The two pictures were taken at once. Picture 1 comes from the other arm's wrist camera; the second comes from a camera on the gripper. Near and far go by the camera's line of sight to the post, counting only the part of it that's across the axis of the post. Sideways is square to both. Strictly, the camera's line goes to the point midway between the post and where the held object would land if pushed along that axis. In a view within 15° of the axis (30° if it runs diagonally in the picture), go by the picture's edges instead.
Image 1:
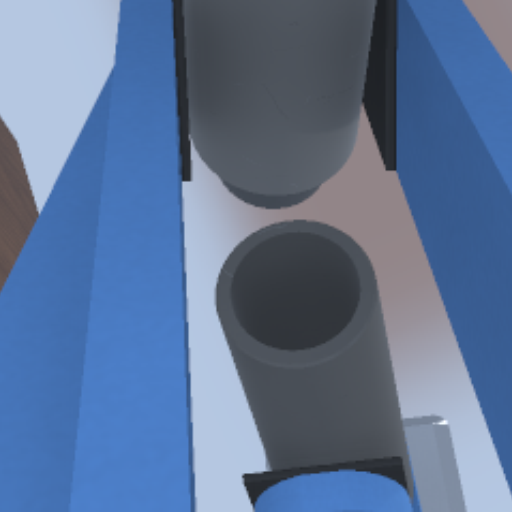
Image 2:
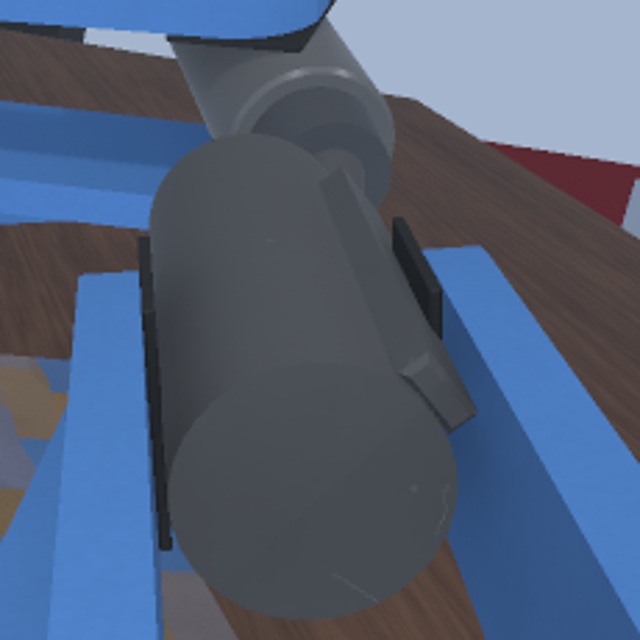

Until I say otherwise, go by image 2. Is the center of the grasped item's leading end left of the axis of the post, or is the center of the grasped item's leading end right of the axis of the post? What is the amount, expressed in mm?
Left, 10.0 mm
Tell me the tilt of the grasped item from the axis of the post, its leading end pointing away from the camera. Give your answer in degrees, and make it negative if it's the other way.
11
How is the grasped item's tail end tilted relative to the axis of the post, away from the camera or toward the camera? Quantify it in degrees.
Toward, 11°
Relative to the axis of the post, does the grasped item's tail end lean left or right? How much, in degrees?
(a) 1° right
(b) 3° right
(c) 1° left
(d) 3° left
d
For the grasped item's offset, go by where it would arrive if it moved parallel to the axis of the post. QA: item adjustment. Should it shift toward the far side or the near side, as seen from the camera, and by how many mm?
Far side, 6.4 mm
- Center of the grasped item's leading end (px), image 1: [294, 288]
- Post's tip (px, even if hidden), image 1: [270, 179]
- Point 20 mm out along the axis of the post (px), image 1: [267, 253]
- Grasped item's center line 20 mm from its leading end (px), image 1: [316, 370]
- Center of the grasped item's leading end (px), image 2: [246, 226]
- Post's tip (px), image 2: [343, 203]
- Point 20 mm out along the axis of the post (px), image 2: [399, 300]
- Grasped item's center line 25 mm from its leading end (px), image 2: [270, 324]
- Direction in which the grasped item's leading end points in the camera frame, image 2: [-0.02, -0.32, 0.95]
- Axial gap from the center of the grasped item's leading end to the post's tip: 5.8 mm
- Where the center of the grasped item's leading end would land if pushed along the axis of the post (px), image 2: [234, 199]
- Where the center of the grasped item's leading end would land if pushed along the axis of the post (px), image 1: [296, 267]
